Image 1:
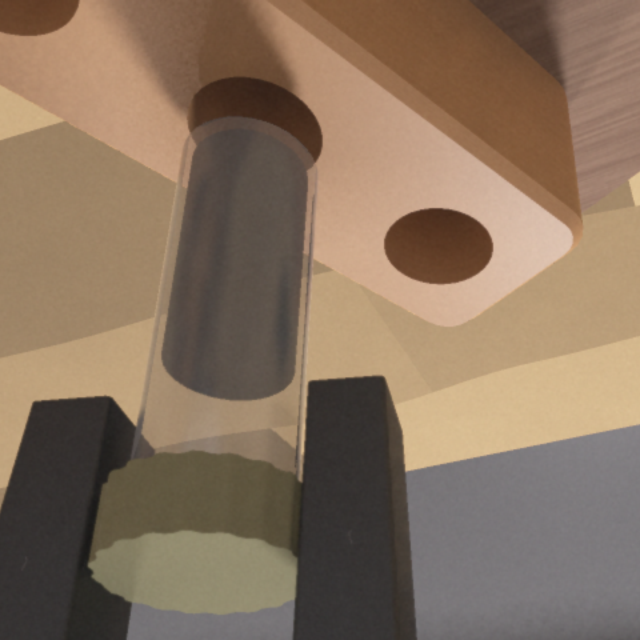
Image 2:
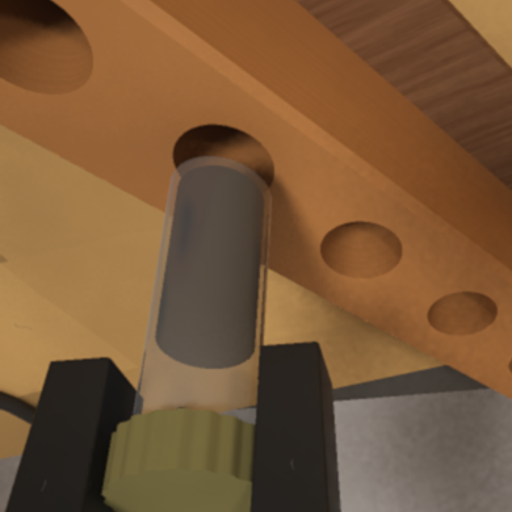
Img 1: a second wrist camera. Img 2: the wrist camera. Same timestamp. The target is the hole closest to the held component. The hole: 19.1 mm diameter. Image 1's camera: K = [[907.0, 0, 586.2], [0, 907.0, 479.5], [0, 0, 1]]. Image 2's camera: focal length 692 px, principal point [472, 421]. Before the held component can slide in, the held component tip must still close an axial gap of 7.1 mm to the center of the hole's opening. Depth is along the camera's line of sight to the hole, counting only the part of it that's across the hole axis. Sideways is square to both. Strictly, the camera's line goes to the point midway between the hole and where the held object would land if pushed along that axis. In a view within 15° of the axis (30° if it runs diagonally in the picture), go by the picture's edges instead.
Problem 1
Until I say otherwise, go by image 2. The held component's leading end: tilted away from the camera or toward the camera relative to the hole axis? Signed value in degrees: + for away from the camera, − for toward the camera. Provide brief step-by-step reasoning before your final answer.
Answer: If it were straight, the held component would be seen about 44° from end-on
It's seen about 44° from end-on
Its tail end leans 44 - 44 = 0°
Answer: 0

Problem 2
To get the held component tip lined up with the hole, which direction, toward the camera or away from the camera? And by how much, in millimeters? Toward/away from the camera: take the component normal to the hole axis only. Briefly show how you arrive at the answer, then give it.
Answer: Image 2: leading end at [222, 191], hole at [224, 165]
Image 1: leading end at [252, 165], hole at [256, 132]
Let g be the gap along the axis, d the offset away from image 2's camera, and s the offset to the right in image 2
s ≈ 0.1 mm
In image 2 it looks 4.9 mm out along the axis: 0.67 g + 0.74 d = 4.9
In image 1 it looks 4.6 mm out along the axis: 0.66 g - 0.75 d + 0.01 s = 4.6
Solving: g = 7.1 mm, d = 0.2 mm
Answer: Toward, 0.2 mm
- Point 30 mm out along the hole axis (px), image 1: [238, 288]
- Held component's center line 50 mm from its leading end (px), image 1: [218, 463]
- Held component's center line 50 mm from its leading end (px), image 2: [198, 416]
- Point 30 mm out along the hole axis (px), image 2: [212, 283]
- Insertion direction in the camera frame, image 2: [-0.10, -0.87, 0.48]
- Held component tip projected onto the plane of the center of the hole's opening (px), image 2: [225, 166]
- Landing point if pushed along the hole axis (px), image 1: [255, 131]

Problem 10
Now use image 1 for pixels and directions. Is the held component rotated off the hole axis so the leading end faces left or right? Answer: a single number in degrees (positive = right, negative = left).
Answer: 0

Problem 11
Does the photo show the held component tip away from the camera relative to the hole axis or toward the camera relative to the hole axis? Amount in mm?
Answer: Toward, 0.2 mm

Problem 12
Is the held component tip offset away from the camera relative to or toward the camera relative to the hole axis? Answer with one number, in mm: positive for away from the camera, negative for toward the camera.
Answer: -0.2
